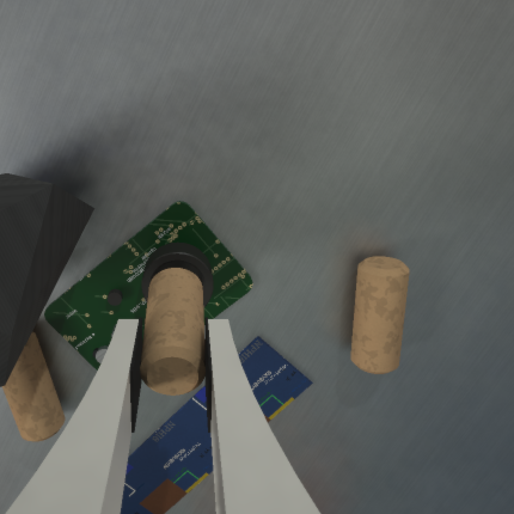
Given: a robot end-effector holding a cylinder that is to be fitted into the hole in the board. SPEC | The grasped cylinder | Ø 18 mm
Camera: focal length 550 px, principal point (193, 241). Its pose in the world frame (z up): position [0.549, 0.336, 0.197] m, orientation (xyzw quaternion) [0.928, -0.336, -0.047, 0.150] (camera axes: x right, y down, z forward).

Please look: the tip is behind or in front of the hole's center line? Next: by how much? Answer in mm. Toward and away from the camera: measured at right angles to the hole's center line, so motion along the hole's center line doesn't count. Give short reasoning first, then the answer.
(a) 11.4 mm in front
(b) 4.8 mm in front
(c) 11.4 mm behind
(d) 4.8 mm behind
Tip at (176, 287), hole at (177, 286)
Gap along the axis ≈ 11.8 mm
Pushed straight in, it lands at (176, 274)
Its miss has a component of 12.4 px toward the viewer
Scale that way ≈ 2.59 px/mm
Offset = 12.4 / 2.59 = 4.8 mm
So: b

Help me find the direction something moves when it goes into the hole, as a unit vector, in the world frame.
[0.00, 0.00, -1.00]

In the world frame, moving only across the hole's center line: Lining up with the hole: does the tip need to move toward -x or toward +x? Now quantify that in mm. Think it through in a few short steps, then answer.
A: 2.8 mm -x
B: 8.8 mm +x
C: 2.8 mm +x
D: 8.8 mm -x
Move to the right ≈ 0.5 mm, along [0.74, -0.67, 0.00]
Move away from the viewer ≈ 4.8 mm, along [-0.67, -0.74, 0.00]
x: 0.5 × 0.74 + 4.8 × -0.67 = -2.8 mm
So: A

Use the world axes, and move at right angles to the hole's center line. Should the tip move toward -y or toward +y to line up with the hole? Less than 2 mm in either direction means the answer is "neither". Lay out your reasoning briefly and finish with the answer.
Move to the right ≈ 0.5 mm, along [0.74, -0.67, 0.00]
Move away from the viewer ≈ 4.8 mm, along [-0.67, -0.74, 0.00]
y: 0.5 × -0.67 + 4.8 × -0.74 = -3.9 mm
So: -y

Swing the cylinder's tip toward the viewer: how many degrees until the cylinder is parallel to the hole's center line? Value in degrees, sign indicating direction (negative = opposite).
-12

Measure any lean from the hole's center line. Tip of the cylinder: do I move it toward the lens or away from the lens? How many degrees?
Away from the lens, 12°
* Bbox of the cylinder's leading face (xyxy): [155, 269, 196, 303]
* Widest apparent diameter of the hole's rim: 52 px
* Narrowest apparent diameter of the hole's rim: 47 px
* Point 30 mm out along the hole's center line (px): (176, 324)
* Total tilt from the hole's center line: 12 degrees
